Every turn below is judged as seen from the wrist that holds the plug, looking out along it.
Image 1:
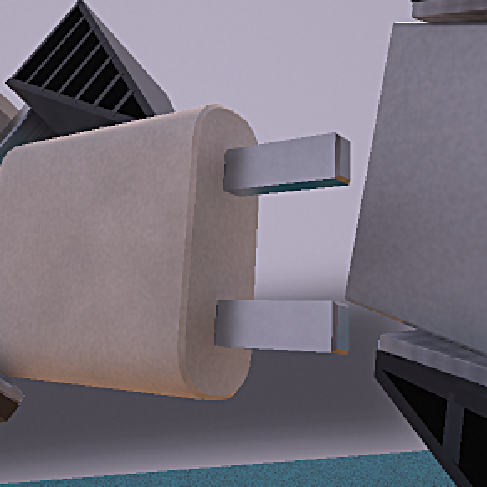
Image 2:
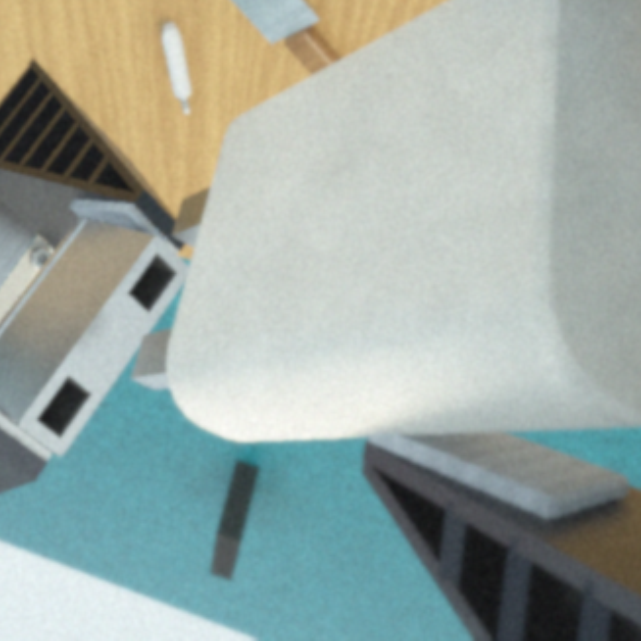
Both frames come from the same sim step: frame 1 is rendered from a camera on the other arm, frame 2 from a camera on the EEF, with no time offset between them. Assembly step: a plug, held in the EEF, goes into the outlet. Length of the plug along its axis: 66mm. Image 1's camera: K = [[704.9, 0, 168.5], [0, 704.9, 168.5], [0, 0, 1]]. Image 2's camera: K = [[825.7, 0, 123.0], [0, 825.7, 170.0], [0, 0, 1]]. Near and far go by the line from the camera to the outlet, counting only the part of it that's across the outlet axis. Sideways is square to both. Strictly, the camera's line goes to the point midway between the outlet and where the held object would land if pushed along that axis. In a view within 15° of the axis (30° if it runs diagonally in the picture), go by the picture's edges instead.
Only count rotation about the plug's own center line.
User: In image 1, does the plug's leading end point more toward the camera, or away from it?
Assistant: toward
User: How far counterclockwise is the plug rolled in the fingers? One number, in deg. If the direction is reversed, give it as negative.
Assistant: -24
